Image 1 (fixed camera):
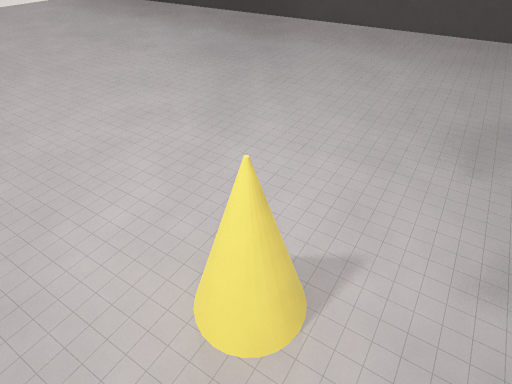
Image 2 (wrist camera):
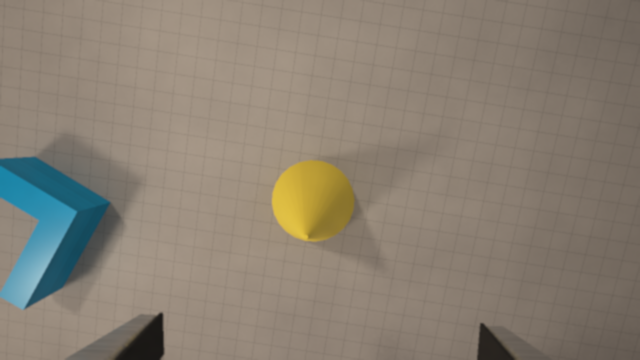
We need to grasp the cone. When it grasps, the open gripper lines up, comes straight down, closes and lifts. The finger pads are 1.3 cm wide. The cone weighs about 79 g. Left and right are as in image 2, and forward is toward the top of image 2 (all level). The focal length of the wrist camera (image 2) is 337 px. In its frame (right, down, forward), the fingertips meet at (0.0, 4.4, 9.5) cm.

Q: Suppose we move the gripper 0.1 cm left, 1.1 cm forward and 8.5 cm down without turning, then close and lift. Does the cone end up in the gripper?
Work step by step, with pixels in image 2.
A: Open fingertips: (237, 221) and (404, 226)
Their height above the table: 6.7 cm
Way in: clear.
The fingers overlap it by 2.4 cm from their tips.
Width at the pads: 1.6 cm
Once gripped, the pads press on it about 20° from head-on.
Weight: about 79 g
Center of mass: (311, 207), 0.0 cm horizontally from the middle of where it's gripped
The pads can hold that.
Answer: Yes

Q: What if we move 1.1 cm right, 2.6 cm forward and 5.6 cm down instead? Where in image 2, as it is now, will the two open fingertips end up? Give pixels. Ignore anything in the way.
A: (246, 205) and (448, 211)

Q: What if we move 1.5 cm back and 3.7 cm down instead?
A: (210, 315) and (433, 323)

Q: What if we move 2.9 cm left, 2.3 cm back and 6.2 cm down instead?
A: (167, 303) and (353, 309)
